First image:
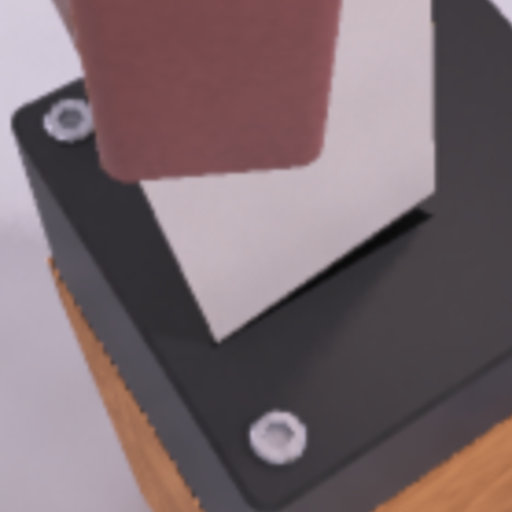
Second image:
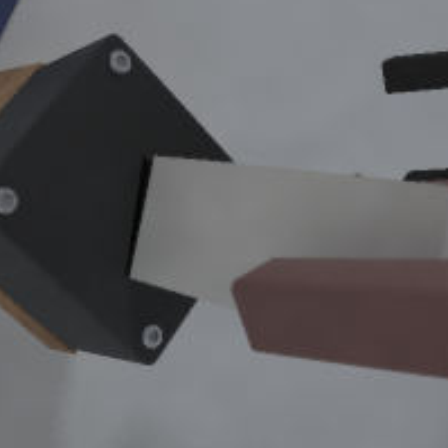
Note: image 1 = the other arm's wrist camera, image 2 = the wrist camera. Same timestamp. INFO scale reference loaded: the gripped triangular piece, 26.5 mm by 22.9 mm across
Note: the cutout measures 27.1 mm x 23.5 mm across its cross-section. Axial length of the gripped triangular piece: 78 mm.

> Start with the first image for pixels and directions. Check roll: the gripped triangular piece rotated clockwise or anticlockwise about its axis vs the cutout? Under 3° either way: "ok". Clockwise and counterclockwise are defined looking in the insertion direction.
ok
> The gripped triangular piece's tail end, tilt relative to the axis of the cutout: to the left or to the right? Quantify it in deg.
left, 9°
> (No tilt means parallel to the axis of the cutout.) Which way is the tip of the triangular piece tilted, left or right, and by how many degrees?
Right, 9 degrees
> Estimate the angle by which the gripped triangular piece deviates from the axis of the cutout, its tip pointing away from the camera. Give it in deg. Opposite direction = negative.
1
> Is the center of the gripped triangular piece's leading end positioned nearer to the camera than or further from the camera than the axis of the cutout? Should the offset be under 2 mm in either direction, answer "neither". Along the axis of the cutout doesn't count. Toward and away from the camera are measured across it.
neither
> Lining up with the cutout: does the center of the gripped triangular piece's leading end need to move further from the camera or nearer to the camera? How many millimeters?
0.0 mm
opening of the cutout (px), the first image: [285, 220]
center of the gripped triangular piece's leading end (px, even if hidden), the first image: [286, 215]
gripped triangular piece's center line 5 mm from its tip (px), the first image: [280, 193]
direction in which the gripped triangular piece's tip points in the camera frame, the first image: [0.06, 0.48, 0.87]
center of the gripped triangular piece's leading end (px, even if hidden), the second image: [167, 222]
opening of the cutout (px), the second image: [164, 222]
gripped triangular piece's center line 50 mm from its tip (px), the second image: [336, 256]
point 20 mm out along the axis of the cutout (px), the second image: [218, 219]
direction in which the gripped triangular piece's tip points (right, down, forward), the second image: [-0.56, -0.17, 0.81]
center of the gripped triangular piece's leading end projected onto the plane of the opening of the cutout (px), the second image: [164, 222]
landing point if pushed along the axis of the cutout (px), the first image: [286, 221]
